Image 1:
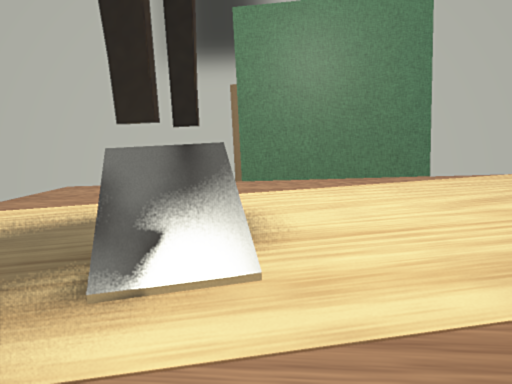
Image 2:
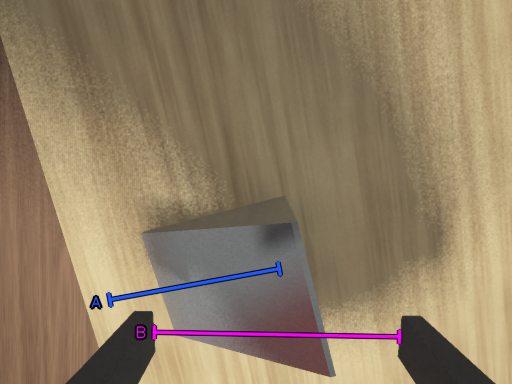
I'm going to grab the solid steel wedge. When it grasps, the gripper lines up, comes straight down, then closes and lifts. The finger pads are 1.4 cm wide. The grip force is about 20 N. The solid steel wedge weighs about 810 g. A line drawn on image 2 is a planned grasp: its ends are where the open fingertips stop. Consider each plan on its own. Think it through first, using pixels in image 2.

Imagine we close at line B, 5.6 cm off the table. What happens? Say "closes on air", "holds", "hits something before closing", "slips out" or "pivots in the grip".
Open fingertips: (154, 332) and (399, 336)
Way in: clear.
Between the pads: nothing. They close 0.9 cm short of it.
Answer: closes on air

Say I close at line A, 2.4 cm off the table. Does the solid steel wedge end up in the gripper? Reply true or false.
Open fingertips: (109, 299) and (279, 268)
Way in: a finger hits the solid steel wedge at (297, 275).
Answer: false
